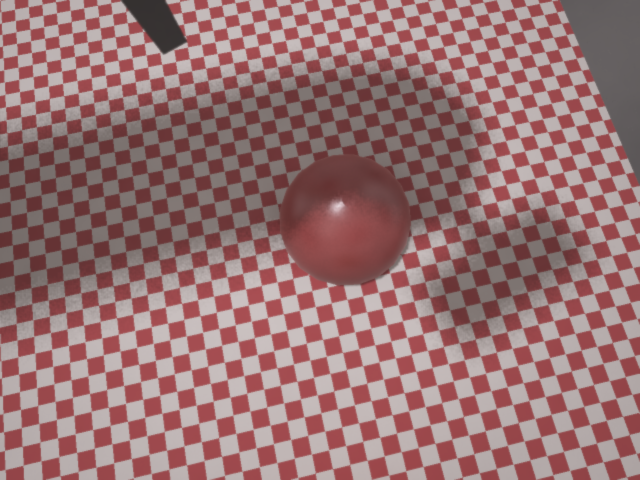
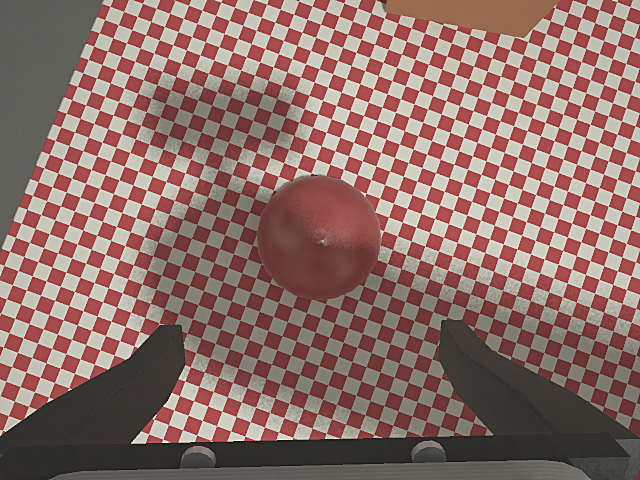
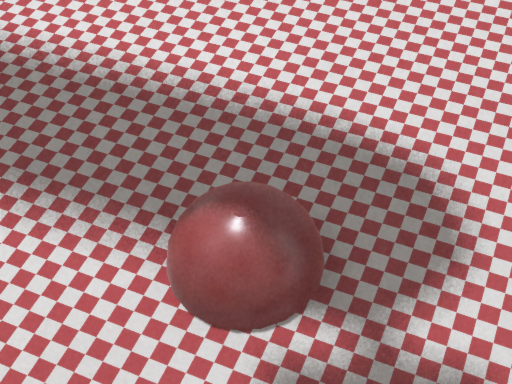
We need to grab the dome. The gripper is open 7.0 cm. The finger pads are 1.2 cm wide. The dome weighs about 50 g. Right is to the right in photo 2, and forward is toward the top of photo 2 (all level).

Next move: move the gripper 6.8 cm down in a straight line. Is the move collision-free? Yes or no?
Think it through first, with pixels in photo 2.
Path of the gripper's tip: (312, 342) to (312, 312)
Height above the table: 11.9 cm to 5.1 cm
Nothing is in the way.
Answer: Yes
